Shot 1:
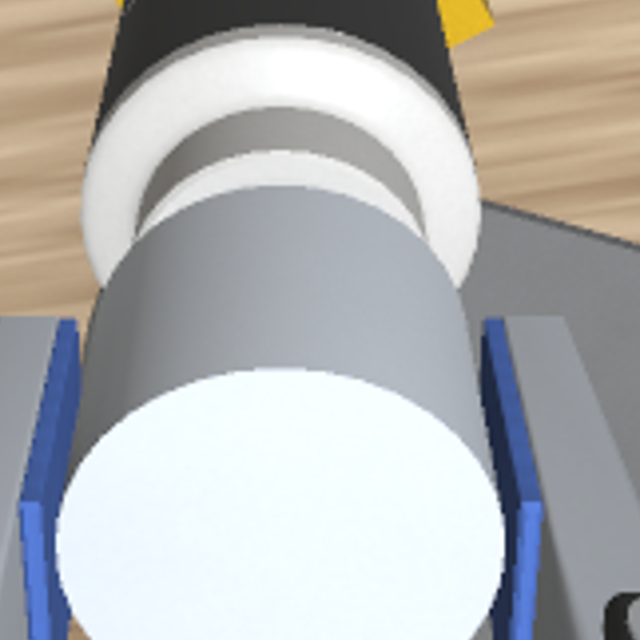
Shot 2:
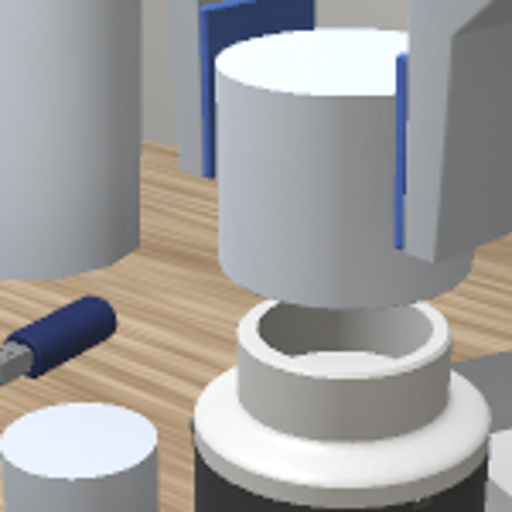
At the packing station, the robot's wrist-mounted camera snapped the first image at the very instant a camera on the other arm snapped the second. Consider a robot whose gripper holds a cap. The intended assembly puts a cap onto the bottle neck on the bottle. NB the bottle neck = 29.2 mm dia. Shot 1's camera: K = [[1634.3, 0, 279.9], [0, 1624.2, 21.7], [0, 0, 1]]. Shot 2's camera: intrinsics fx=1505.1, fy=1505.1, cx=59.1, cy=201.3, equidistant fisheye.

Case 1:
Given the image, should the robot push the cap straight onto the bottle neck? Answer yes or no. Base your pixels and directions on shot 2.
Yes. It's lined up and straight, so push it straight on.
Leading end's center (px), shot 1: [280, 346]
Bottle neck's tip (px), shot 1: [280, 287]
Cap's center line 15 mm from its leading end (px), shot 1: [280, 451]
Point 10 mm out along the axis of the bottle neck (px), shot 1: [280, 347]
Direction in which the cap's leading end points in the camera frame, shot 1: [0.00, -0.40, 0.92]
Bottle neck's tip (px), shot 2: [345, 326]
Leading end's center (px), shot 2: [346, 259]
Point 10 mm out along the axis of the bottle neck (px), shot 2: [346, 257]
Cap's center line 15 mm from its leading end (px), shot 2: [347, 151]
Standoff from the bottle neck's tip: 9.8 mm
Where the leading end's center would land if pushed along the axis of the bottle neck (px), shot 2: [345, 326]
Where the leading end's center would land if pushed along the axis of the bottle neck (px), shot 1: [280, 287]

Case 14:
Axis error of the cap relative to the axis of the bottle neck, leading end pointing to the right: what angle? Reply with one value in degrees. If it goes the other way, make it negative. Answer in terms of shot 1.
0

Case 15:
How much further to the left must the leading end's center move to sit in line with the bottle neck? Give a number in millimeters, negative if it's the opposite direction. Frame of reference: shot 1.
0.0
